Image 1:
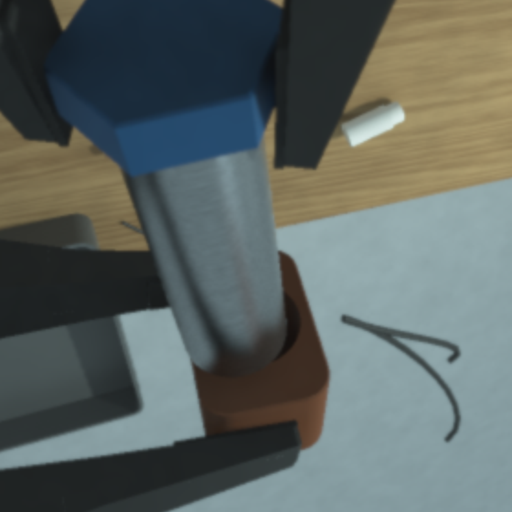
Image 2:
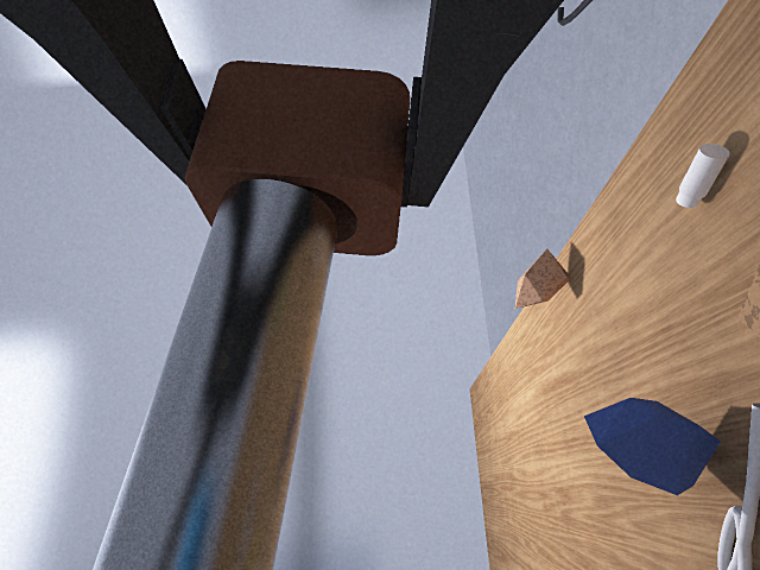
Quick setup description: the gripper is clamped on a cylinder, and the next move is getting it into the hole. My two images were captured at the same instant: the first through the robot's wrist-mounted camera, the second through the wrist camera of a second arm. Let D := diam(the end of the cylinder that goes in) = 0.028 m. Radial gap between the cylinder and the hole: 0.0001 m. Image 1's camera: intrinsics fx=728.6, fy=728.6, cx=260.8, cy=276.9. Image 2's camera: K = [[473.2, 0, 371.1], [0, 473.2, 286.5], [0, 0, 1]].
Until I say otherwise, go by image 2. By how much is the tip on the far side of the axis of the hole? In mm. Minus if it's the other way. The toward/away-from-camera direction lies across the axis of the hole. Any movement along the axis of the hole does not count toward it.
-4
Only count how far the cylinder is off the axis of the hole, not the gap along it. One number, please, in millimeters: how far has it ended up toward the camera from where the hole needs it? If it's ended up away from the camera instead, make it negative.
+4 mm
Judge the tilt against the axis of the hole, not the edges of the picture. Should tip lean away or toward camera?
toward
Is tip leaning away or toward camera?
away
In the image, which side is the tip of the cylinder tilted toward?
Right
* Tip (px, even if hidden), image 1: (235, 333)
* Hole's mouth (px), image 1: (249, 321)
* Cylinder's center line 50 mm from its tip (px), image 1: (208, 219)
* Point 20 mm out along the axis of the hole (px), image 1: (248, 279)
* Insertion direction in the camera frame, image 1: [0.01, 0.59, 0.81]
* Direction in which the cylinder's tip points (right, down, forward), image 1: [0.09, 0.55, 0.83]
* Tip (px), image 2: (281, 212)
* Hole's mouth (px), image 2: (302, 218)
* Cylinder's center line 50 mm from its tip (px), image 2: (226, 419)
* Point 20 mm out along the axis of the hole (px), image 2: (288, 290)
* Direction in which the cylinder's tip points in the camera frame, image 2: [0.12, -0.87, 0.48]
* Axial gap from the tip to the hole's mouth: 2 mm
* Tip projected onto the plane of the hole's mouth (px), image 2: (283, 206)
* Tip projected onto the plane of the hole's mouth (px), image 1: (235, 337)
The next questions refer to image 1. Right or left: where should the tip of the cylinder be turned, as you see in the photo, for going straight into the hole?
left
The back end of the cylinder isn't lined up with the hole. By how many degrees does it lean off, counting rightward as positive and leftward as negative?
-5°
